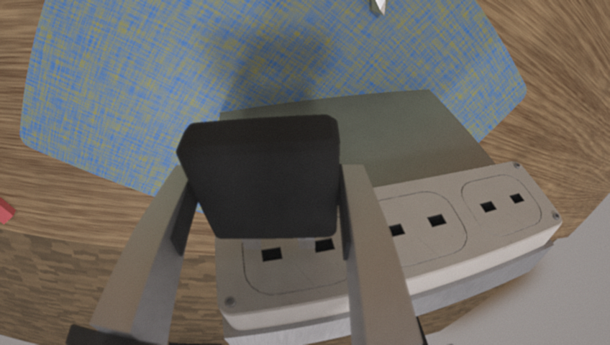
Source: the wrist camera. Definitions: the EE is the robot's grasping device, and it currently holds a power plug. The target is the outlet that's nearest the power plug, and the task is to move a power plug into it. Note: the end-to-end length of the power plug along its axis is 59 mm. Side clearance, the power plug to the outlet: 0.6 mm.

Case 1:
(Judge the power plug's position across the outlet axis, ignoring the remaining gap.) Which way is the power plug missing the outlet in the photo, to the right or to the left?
It's missing it to the left.
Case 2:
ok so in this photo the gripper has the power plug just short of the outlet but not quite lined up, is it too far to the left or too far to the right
too far to the left
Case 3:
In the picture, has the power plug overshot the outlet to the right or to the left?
It has overshot to the left.
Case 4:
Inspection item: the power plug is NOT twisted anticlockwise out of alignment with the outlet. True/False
True
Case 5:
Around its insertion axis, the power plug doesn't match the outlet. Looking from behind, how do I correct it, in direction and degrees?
Counter-clockwise by 11°
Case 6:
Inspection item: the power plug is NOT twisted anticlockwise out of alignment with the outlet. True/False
True
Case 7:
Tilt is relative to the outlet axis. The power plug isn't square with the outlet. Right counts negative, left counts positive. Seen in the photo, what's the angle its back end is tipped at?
2°
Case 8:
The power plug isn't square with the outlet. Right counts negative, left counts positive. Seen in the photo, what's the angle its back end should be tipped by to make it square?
-2°
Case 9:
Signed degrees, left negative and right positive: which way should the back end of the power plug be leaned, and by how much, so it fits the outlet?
+2°
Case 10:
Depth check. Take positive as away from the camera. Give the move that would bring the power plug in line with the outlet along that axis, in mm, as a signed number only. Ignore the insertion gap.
-1.0
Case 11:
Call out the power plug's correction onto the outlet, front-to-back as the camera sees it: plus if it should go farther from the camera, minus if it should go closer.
-1.0 mm
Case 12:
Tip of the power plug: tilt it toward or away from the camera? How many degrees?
Toward, 2°
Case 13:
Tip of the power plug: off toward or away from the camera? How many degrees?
Away, 2°
